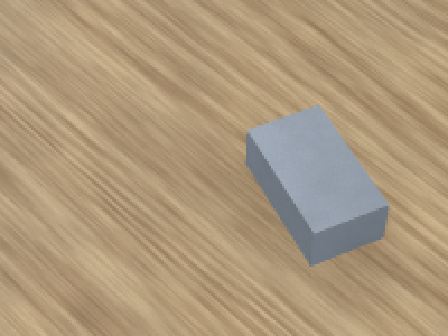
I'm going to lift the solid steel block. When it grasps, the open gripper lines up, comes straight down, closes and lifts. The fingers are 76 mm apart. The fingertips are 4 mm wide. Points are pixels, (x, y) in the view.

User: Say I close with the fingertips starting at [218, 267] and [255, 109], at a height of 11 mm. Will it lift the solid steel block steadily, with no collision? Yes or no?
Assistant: No
